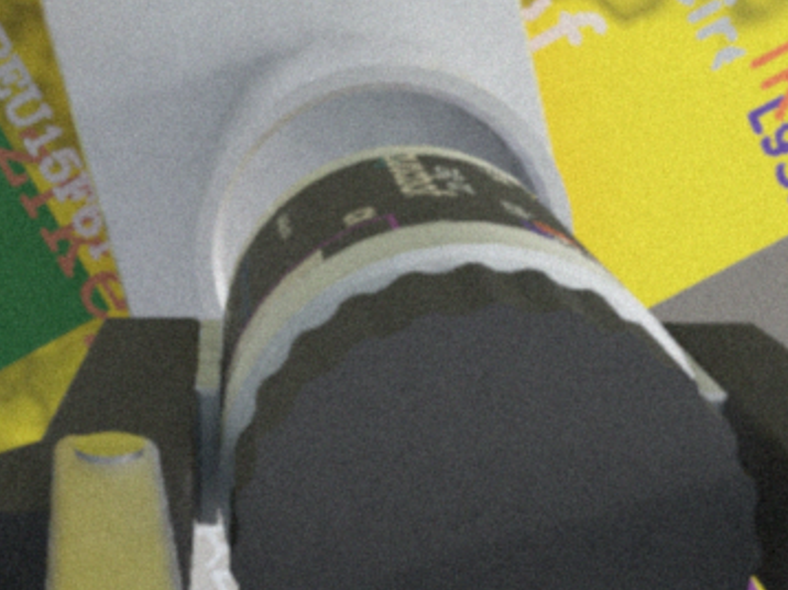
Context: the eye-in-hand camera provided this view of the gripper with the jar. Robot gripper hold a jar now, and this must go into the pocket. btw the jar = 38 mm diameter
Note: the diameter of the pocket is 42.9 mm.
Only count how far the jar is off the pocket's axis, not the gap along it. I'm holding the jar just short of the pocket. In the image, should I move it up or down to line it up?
down

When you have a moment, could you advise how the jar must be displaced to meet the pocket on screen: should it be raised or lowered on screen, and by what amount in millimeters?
Lowered, 2 mm
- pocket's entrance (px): (383, 253)
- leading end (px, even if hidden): (400, 318)
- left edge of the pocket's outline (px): (221, 252)
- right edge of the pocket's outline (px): (547, 254)
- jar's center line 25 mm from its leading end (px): (428, 389)
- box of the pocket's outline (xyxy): [222, 92, 547, 407]
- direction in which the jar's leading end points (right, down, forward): [0.03, -0.25, 0.97]
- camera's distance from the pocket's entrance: 20.8 cm

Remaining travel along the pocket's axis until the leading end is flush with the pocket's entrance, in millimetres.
Hard to tell from nearly end-on: probably 25 to 47 mm. A look from the side would help.
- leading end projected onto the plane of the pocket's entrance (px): (370, 239)
